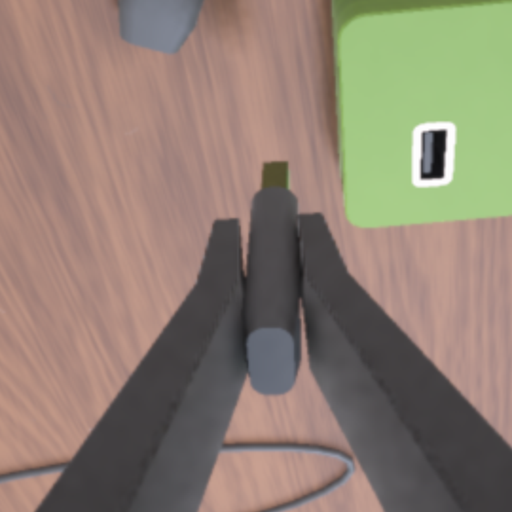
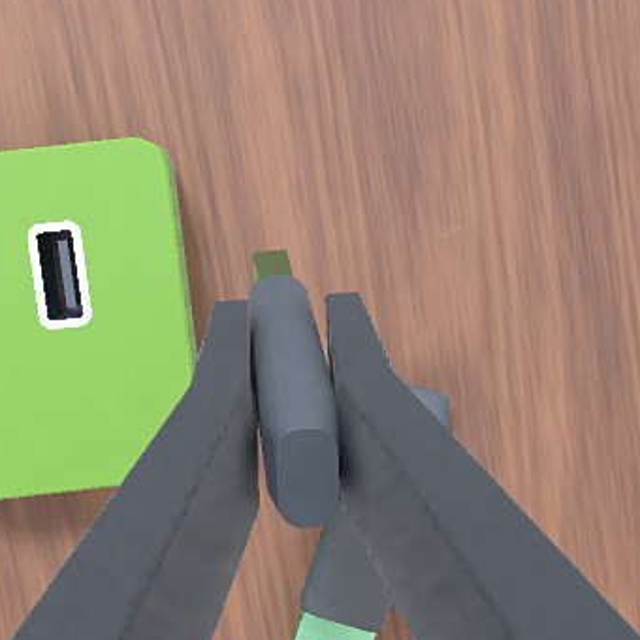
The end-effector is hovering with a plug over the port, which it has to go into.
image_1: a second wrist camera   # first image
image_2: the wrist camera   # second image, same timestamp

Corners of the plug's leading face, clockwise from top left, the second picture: (252, 251), (286, 248), (291, 332), (258, 335)
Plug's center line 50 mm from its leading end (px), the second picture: (307, 477)
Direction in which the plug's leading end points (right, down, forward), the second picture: [-0.09, -0.41, 0.91]
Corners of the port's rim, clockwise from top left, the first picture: (420, 129), (448, 127), (445, 179), (418, 181)
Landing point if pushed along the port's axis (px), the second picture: (271, 285)
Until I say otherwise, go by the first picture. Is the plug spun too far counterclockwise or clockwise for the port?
Clockwise
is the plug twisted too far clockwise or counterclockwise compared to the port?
clockwise
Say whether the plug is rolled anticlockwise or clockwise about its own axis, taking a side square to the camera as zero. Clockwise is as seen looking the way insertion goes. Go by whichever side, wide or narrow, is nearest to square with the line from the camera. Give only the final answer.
Anticlockwise
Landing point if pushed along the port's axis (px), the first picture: (274, 149)
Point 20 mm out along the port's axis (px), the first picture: (450, 229)
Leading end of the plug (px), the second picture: (272, 292)
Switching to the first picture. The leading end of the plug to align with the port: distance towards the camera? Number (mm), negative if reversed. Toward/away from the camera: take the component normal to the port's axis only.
-7.4
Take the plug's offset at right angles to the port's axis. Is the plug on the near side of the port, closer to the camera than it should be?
Yes
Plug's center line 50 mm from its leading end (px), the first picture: (271, 360)
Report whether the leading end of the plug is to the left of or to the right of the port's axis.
Left
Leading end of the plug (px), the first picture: (276, 192)
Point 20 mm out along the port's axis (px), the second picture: (34, 287)
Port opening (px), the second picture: (59, 275)
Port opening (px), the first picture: (433, 155)
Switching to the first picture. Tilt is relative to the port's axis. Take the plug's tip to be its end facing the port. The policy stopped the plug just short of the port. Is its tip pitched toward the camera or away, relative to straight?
Its tip is pitched away from the camera.
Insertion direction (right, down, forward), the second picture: [-0.04, -0.15, 0.99]
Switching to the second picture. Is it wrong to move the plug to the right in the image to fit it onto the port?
Yes
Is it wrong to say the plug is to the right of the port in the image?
No
